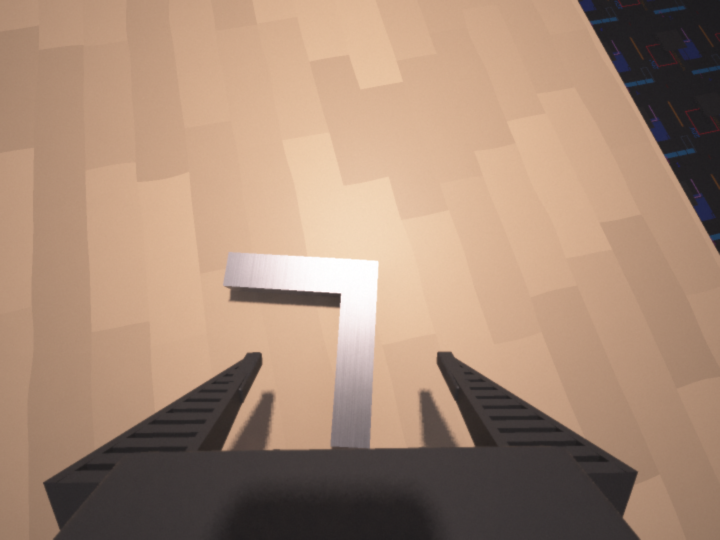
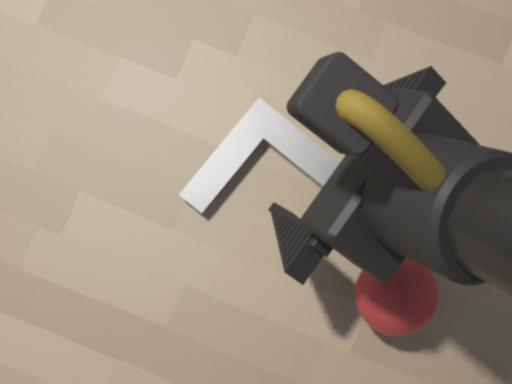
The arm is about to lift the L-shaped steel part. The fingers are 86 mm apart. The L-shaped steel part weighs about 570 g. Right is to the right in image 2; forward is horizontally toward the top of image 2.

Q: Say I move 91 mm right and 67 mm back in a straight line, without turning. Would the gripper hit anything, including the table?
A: Yes
